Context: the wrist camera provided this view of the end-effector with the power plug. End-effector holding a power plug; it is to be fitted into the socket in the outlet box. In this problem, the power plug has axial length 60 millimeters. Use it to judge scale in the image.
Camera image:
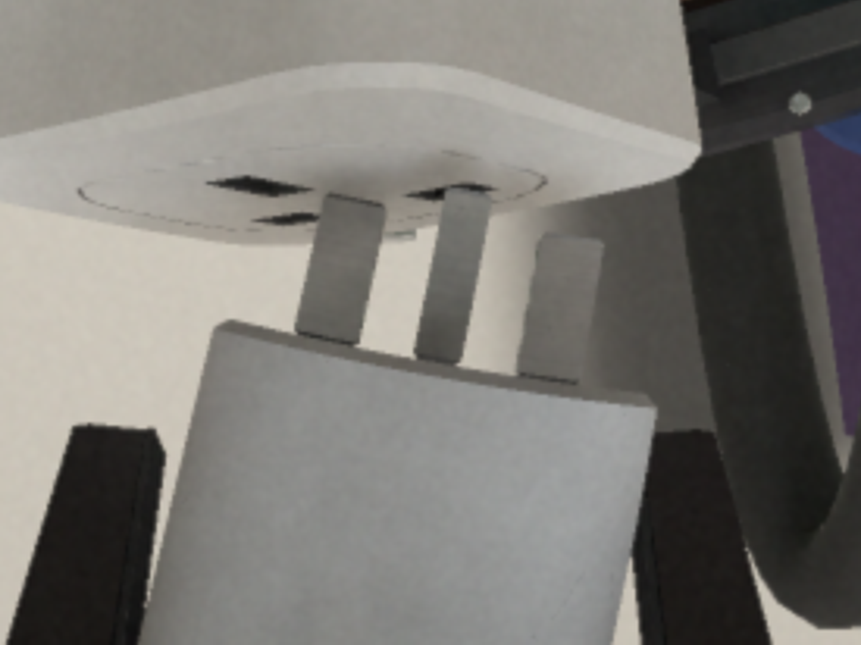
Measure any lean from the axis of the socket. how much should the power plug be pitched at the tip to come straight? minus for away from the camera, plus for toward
-2°

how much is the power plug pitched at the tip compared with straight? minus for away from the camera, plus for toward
+2°

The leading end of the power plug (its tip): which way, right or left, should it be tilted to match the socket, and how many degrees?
Left, 14°

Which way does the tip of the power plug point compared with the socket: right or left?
Right

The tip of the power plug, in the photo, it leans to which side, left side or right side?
right

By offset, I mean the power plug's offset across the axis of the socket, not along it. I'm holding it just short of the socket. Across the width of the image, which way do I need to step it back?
To the left.

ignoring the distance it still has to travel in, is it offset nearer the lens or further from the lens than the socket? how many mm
nearer the lens, 11.6 mm

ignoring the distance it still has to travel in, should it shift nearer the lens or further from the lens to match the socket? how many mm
further from the lens, 11.6 mm

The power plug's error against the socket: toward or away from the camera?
Toward
